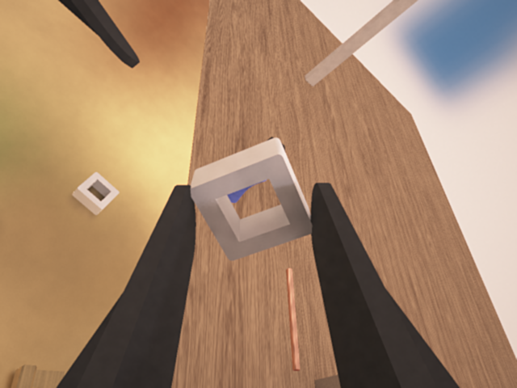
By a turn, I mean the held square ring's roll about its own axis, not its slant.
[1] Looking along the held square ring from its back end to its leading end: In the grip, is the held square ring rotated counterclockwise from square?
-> yes
